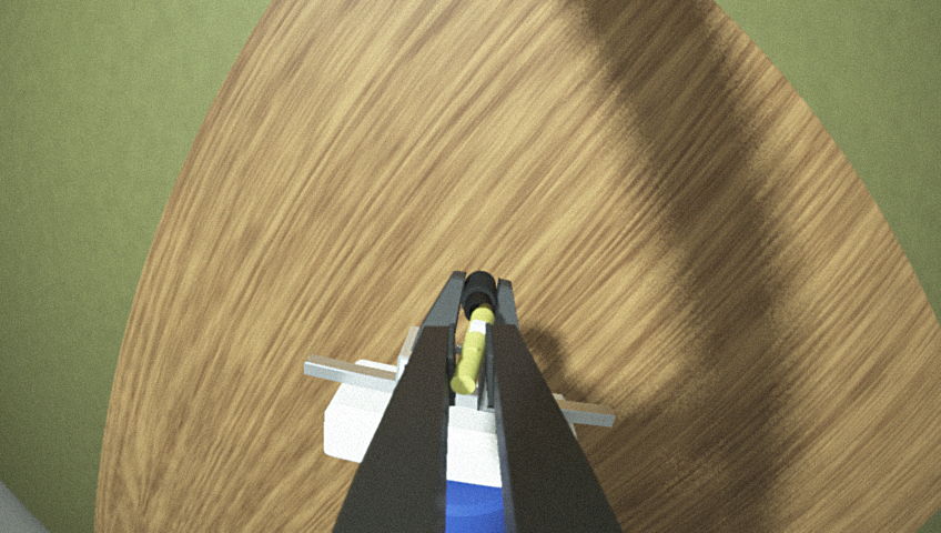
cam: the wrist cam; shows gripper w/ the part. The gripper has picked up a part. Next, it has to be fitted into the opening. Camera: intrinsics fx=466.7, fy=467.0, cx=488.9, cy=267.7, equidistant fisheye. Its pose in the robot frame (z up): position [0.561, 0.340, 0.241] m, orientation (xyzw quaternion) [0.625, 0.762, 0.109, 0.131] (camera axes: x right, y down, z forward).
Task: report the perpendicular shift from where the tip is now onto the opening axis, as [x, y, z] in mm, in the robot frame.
[1.4, -2.4, 0.1]
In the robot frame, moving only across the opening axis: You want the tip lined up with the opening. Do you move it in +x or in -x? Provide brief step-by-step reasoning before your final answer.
Move right ≈ -2.5 mm, along [-0.10, 0.99, -0.04]
Move away from the camera ≈ 1.2 mm, along [0.99, 0.10, 0.00]
x: -2.5 × -0.1 + 1.2 × 0.99 = 1.4 mm
Final answer: +x
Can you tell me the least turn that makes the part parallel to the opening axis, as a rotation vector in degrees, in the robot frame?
[-6, -1, 0]
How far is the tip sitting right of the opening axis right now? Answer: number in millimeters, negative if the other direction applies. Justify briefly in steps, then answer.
Tip at x=485, y=309, opening at x=477, y=312
Gap along the axis ≈ 0.4 mm
Pushed straight in, it lands at x=485, y=309
Its miss has a component of 7.6 px right
Scale that way ≈ 3.01 px/mm
Offset = 7.6 / 3.01 = 2.5 mm
Final answer: 2.5
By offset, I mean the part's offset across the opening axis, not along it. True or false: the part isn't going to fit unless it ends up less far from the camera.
False
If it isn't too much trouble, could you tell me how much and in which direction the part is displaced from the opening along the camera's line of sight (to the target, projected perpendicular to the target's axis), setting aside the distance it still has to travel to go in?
1.2 mm toward the camera
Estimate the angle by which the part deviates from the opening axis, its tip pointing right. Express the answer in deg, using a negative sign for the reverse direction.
6
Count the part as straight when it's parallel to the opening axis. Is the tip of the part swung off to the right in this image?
Yes.
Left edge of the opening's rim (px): x=469, y=311
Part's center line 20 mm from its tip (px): x=476, y=338
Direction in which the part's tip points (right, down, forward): [0.12, -0.34, 0.93]
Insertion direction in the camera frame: [0.02, -0.34, 0.94]
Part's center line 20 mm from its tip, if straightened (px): x=483, y=338
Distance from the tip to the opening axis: 2.8 mm
